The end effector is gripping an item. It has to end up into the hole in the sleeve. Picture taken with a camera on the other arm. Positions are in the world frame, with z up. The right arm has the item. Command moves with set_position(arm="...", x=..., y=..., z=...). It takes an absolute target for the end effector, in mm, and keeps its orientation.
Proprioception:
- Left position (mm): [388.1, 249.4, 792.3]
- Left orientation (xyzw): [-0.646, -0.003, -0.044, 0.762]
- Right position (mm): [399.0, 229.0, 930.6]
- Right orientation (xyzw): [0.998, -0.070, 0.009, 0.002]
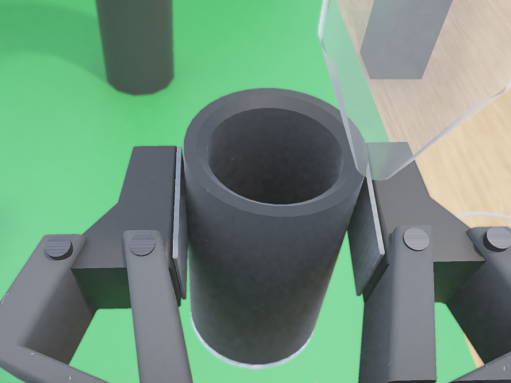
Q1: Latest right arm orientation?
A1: [0.998, -0.070, 0.009, 0.002]
